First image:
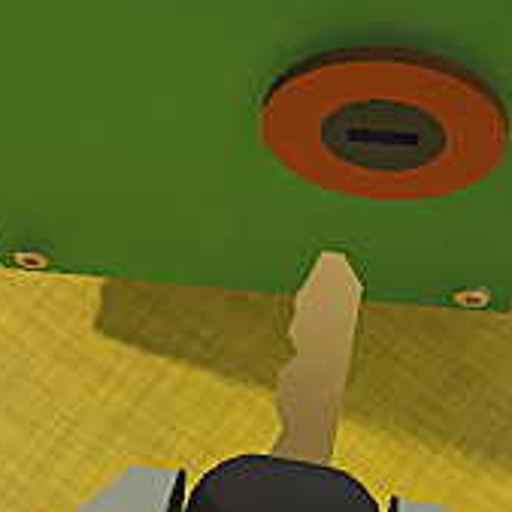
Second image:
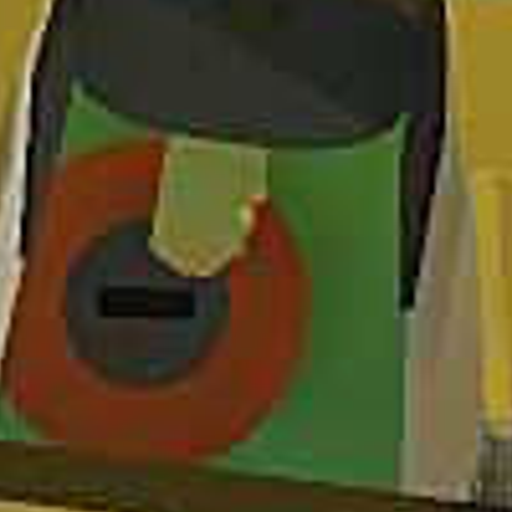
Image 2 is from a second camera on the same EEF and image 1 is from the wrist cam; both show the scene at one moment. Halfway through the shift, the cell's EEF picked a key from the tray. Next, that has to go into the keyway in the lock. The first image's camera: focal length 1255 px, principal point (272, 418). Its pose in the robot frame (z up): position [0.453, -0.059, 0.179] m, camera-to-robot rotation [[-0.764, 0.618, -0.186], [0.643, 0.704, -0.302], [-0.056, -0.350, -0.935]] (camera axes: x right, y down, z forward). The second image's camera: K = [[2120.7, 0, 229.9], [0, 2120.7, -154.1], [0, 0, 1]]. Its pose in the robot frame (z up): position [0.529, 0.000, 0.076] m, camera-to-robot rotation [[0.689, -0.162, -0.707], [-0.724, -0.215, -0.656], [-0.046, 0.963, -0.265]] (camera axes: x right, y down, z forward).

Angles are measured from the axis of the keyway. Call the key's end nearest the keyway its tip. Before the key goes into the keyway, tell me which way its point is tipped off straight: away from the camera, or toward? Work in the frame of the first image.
Toward
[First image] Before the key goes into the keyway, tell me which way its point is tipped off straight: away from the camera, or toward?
Toward
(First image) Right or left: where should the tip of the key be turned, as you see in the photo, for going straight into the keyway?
left
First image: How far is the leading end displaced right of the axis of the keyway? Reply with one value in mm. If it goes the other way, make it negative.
-3.7
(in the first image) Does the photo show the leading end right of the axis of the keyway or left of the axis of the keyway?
Left
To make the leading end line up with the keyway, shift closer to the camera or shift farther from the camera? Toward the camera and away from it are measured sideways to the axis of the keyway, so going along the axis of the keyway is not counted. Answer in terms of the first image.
Closer
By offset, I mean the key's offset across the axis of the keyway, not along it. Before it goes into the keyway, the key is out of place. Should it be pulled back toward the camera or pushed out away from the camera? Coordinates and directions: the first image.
Pulled back
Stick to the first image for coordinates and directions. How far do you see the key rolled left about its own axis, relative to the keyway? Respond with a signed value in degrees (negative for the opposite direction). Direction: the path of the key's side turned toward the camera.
-5
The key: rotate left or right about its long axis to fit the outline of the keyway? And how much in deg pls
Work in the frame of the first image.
Left, 5°
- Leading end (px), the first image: (332, 253)
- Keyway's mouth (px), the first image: (383, 137)
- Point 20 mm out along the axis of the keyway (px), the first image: (363, 310)
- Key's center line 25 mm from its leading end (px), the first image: (290, 493)
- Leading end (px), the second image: (196, 262)
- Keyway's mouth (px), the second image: (145, 303)
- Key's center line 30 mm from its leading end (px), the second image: (243, 55)
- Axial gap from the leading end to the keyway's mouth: 12.8 mm
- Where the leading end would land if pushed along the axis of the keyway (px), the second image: (196, 274)
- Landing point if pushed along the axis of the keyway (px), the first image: (346, 146)
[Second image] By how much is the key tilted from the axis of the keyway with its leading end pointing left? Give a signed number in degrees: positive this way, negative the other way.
+5
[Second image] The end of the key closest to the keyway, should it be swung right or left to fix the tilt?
It should be swung right.
